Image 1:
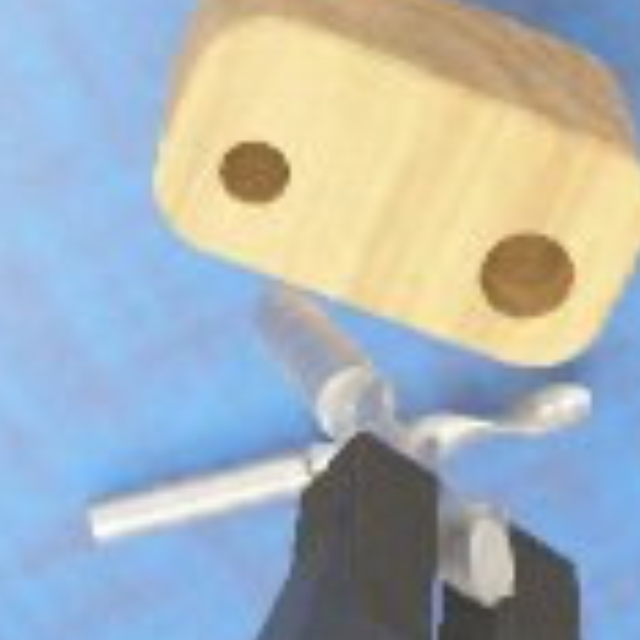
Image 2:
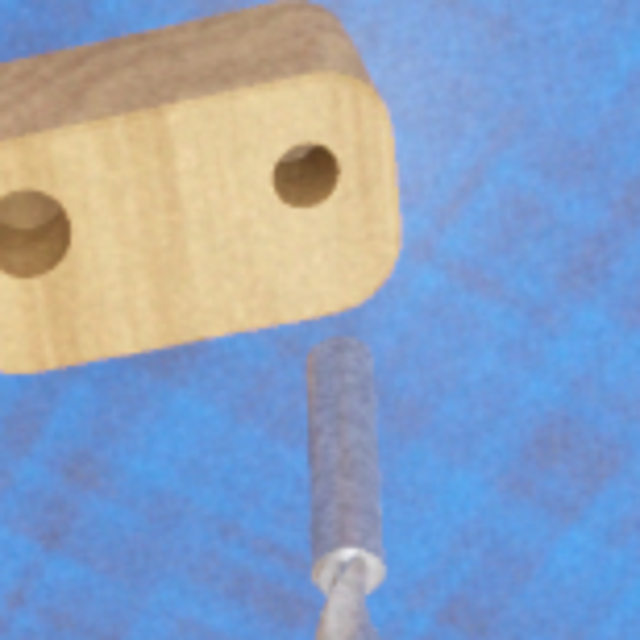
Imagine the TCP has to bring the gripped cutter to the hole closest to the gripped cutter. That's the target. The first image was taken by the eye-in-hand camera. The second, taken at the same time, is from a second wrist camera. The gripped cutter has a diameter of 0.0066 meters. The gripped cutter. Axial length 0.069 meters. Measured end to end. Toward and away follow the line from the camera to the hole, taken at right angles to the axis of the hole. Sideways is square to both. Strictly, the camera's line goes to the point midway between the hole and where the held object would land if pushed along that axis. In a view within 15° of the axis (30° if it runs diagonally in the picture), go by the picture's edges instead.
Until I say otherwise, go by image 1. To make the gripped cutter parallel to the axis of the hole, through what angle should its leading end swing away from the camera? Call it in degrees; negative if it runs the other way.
-12.4
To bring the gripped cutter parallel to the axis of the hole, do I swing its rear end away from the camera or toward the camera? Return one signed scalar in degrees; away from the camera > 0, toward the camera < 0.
12.4
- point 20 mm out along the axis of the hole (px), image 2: [328, 236]
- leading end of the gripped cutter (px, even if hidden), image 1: [281, 317]
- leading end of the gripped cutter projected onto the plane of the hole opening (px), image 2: [290, 211]
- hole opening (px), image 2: [306, 175]
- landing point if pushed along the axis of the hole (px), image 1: [286, 150]
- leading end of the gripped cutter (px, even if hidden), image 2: [339, 357]
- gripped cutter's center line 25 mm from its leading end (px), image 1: [341, 388]
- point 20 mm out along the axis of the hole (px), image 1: [250, 246]
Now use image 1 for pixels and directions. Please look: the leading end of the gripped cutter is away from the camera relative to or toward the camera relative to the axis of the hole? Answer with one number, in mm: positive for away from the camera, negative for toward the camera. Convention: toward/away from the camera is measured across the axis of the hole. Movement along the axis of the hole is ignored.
-3
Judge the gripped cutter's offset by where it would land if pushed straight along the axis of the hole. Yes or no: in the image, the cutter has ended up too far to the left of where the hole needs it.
No
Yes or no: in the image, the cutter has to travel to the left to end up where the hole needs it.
Yes
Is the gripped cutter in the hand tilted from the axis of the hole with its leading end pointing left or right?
left
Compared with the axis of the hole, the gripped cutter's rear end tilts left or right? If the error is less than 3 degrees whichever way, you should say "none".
right
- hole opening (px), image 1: [254, 173]
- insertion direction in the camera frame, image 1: [-0.06, -0.48, 0.88]
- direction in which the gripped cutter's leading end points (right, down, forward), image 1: [-0.28, -0.28, 0.92]
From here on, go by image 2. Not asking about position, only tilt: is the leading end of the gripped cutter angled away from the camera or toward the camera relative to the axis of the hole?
toward
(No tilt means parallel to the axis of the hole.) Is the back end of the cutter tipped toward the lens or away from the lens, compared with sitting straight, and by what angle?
Away from the lens, 13.8°
